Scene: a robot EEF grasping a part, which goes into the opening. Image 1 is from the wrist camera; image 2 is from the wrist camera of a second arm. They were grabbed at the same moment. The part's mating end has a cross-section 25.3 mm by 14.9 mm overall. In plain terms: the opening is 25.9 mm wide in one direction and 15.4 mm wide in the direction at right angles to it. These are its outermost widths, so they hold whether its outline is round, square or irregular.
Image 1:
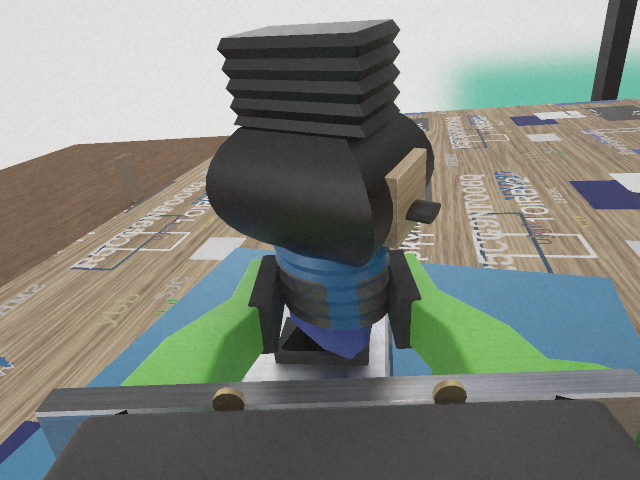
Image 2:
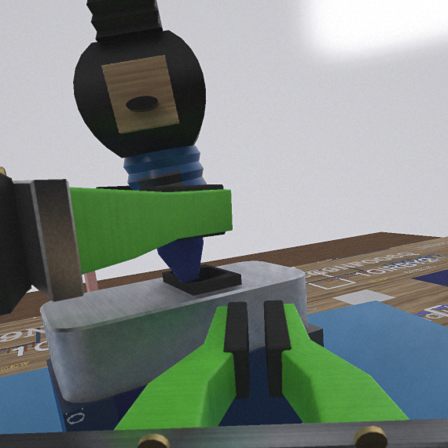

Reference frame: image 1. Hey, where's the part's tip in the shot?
[341, 347]
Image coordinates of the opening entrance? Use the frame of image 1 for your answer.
[324, 335]
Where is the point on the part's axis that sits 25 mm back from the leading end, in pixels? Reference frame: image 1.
[334, 285]
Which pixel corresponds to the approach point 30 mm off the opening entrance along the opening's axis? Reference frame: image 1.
[314, 255]
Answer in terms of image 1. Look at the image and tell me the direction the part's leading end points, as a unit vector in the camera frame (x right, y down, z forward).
[0.10, 0.83, 0.54]
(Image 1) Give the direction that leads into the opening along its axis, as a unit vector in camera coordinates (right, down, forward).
[0.10, 0.89, 0.44]
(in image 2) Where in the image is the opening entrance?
[199, 273]
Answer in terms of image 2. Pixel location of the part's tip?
[189, 277]
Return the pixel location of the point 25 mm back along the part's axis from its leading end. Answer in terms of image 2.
[173, 206]
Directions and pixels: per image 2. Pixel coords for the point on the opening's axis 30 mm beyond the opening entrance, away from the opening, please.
[189, 191]
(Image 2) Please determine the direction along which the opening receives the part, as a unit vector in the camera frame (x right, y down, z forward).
[0.09, 0.96, 0.25]
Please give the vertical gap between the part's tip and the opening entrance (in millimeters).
1 mm
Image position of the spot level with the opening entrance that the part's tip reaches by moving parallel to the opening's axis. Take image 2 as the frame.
[190, 279]
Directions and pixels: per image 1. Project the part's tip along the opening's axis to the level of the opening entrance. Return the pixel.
[341, 348]
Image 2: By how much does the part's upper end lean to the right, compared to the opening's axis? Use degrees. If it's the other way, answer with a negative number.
-5.7
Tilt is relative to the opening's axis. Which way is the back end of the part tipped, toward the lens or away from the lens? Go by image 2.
Toward the lens
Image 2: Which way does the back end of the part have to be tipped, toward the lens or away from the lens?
Away from the lens
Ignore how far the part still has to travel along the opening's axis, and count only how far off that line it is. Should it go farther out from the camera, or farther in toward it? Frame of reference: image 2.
Farther out from the camera, 8 mm.
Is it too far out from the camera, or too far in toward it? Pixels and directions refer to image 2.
Too far in toward the camera, 8 mm.
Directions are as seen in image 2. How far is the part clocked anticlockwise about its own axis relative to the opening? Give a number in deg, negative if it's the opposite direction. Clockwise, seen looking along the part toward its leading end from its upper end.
-24.3
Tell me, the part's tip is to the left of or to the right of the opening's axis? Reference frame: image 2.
left
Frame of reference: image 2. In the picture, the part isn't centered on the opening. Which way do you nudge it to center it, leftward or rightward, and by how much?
Rightward, 4 mm
